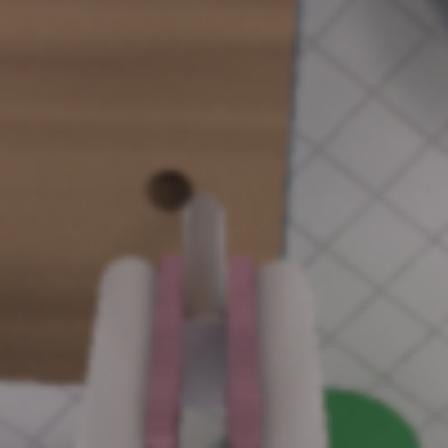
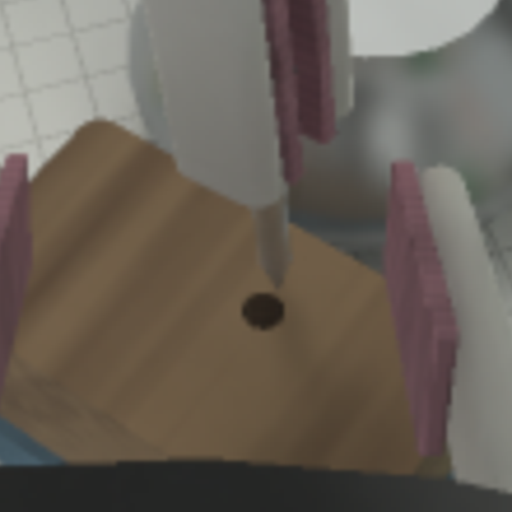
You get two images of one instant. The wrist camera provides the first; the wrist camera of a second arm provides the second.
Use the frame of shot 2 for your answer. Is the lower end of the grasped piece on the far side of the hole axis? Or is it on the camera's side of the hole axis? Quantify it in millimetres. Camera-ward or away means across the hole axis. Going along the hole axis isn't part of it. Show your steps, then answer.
Shot 2: tip at [278, 287], hole at [263, 310]
Shot 1: tip at [203, 190], hole at [169, 191]
Let g be the gap along the axis, d the offset away from shot 2's camera, and s the offset to the right in shot 2
s ≈ 1.8 mm
In shot 2 it looks 2.8 mm out along the axis: 0.5 g + 0.87 d - 0.01 s = 2.8
In shot 1 it looks -0.3 mm out along the axis: 0.48 g - 0.53 d + 0.7 s = -0.3
Solving: g = 0.2 mm, d = 3.1 mm
Answer: Far side, 3.1 mm

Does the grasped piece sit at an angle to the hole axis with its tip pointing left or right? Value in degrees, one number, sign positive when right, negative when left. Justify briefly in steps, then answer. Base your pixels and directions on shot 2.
Tip at [278, 287]
10 mm back along its center line: [272, 237]
If it were straight, that would be at [279, 242]
The difference has a component of 6.6 px left
At about 8.76 px/mm, that's 6.6 / 8.76 = 0.8 mm
Its tail end leans asin(0.8 / 10) = 5° that way, so its tip points right
Answer: 5

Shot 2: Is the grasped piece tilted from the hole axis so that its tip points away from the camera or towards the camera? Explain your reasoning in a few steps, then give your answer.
If it were straight, the grasped piece would be seen about 31° from end-on
It's seen about 35° from end-on
Its tail end leans 35 - 31 = 4° away from the camera, so its tip points towards the camera
Answer: Towards
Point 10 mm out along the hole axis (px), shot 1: [165, 238]
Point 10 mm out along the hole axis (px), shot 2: [263, 266]
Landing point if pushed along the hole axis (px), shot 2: [278, 288]
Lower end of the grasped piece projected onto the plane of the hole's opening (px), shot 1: [203, 189]

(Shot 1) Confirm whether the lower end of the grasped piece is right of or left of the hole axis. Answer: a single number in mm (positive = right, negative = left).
3.6

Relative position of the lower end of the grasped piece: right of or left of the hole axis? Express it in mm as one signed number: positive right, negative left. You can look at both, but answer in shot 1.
3.6
